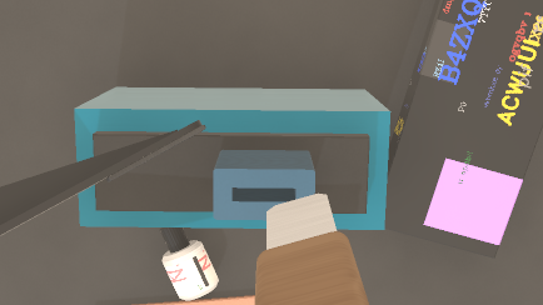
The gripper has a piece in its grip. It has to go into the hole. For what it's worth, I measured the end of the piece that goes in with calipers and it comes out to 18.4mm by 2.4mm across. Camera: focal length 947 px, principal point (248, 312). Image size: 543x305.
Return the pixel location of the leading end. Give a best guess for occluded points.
(297, 201)
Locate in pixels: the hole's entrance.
(263, 194)
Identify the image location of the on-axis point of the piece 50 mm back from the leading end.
(302, 242)
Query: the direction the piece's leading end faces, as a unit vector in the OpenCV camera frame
[0.02, -0.32, 0.95]
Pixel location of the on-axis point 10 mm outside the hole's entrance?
(263, 201)
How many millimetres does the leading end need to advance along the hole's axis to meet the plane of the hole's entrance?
Can't tell exactly from nearly end-on: about 0 to 25 mm. A look from the side would help.
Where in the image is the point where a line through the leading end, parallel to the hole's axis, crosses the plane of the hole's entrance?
(295, 191)
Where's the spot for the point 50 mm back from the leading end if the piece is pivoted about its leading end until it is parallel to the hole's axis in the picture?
(302, 239)
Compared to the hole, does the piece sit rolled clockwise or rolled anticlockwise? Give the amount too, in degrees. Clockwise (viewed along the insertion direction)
Anticlockwise, 17°
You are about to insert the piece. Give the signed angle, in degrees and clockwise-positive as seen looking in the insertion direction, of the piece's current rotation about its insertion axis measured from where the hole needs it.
-17°
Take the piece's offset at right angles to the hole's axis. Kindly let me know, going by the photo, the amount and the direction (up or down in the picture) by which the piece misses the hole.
Up, 1.0 mm
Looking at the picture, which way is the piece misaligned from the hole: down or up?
Up
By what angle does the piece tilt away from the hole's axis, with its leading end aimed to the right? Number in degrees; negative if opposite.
0
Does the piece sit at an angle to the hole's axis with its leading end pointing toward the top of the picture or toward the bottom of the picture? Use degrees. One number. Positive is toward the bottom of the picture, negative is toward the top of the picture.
-1
